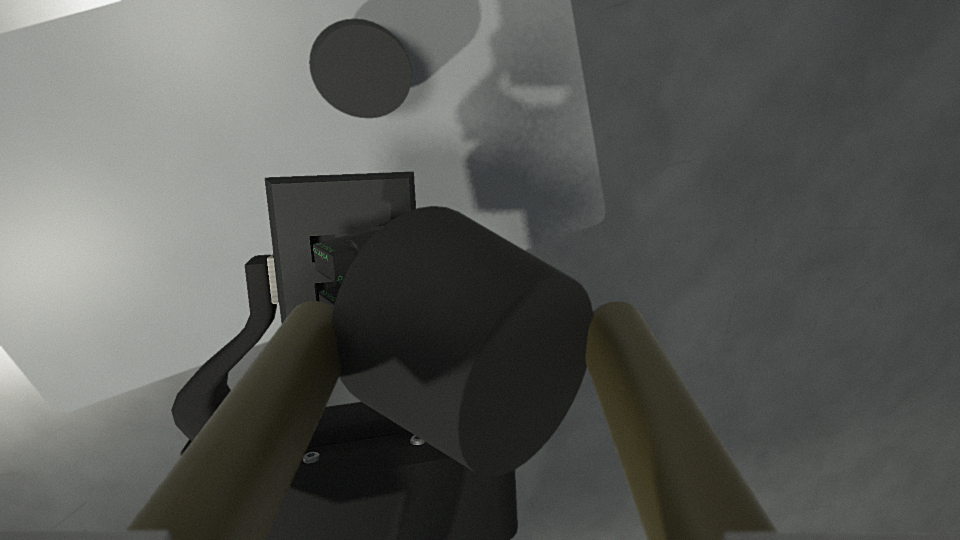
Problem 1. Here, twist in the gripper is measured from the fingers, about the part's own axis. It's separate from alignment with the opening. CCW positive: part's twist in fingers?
-2°

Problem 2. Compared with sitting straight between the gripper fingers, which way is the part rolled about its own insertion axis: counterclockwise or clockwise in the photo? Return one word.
clockwise

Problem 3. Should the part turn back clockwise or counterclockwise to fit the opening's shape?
clockwise

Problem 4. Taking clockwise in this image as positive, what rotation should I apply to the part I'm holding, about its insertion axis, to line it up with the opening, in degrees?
+4°

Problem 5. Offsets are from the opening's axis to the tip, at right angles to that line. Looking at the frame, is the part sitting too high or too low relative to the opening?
Too high

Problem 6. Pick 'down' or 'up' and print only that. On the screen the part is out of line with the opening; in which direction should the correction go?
down

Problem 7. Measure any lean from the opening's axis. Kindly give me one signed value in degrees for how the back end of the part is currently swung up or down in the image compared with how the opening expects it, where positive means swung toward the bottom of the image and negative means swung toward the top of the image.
+12°

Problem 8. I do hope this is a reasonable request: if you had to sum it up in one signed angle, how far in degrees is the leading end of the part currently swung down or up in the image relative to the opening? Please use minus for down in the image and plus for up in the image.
+12°

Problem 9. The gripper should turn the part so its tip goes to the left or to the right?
So the tip goes to the right.

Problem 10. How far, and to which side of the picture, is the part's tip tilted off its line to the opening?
30° to the left

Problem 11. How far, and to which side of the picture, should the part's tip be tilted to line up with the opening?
30° to the right
